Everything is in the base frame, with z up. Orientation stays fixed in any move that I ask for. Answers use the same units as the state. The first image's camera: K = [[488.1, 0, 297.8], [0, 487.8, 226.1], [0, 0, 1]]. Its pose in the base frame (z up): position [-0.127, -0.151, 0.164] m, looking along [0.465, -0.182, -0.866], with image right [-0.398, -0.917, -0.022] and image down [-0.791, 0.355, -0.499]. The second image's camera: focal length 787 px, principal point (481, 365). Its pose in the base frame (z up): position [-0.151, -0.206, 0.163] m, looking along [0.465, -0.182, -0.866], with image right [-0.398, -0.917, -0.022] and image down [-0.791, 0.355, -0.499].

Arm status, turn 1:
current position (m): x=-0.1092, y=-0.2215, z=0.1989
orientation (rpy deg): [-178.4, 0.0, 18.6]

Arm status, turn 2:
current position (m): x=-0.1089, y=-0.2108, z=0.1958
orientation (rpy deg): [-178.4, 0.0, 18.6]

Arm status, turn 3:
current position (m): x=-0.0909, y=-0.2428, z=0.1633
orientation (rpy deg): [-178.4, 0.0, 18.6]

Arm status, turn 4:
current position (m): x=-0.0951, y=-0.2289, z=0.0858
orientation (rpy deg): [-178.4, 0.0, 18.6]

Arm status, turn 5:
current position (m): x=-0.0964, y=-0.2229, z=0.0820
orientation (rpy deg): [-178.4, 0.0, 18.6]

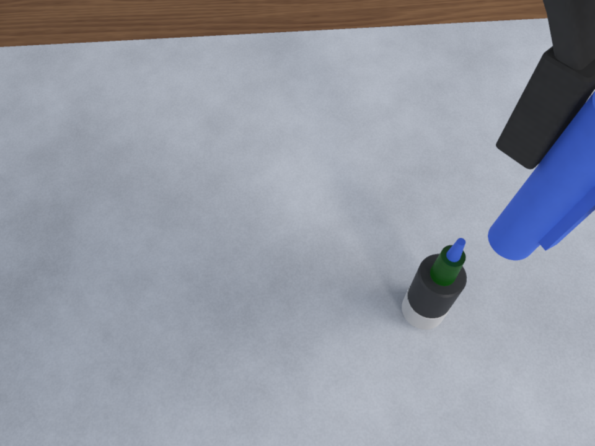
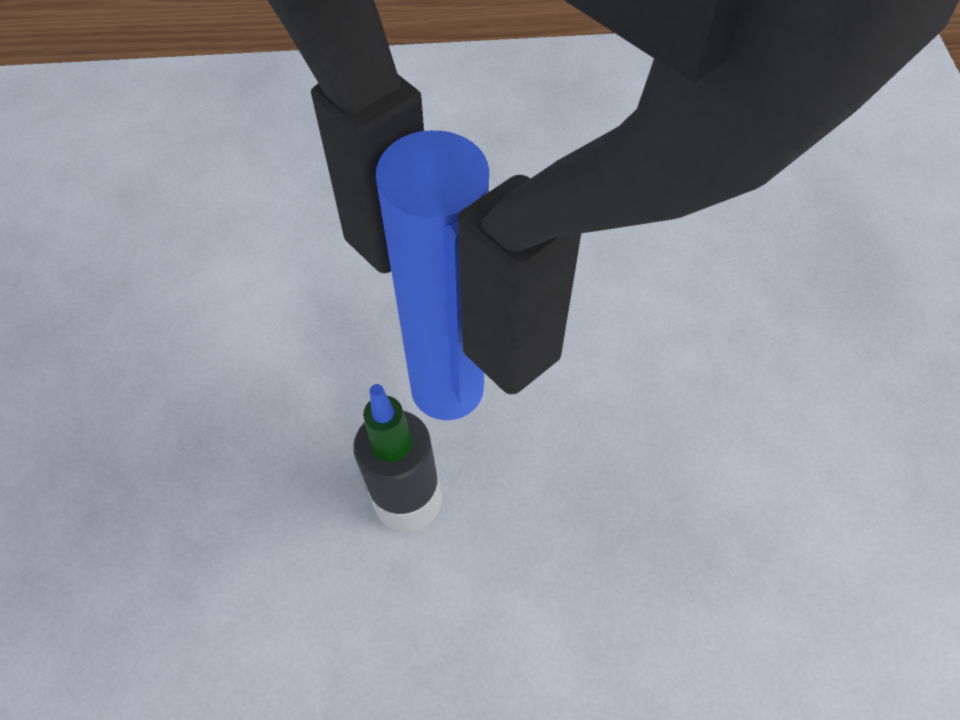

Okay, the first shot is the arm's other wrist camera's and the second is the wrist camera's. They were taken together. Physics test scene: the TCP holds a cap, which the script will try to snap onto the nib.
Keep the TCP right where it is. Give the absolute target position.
x=-0.0964, y=-0.2229, z=0.0820
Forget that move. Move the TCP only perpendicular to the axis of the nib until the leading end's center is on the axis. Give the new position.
x=-0.0909, y=-0.2125, z=0.0820
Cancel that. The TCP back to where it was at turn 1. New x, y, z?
x=-0.1092, y=-0.2215, z=0.1989
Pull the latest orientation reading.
[-178.4, 0.0, 18.6]
